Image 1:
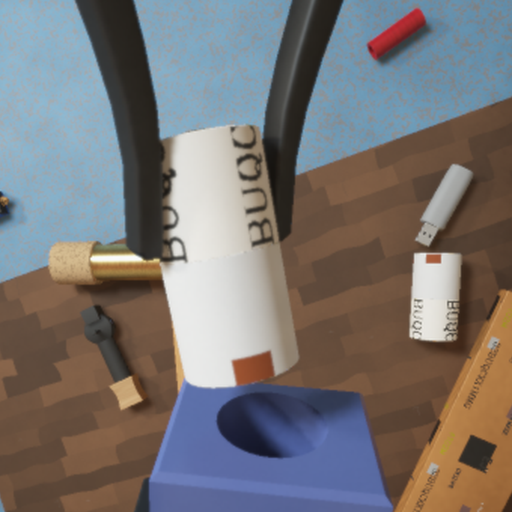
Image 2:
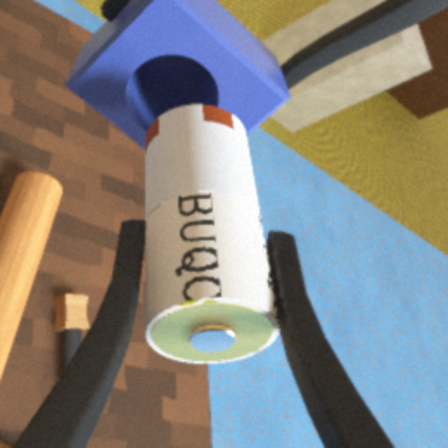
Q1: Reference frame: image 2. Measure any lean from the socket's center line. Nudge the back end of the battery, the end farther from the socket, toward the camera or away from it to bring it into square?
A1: Toward the camera
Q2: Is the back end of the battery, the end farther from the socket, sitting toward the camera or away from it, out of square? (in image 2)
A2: Away from it
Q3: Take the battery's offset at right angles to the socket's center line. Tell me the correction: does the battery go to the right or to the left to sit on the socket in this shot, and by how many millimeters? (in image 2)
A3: To the left, 6.7 millimeters
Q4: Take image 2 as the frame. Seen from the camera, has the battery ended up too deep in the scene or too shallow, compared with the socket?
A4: Too deep
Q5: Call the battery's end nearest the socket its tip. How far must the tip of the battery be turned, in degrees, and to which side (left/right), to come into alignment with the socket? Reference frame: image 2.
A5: 4 degrees, right
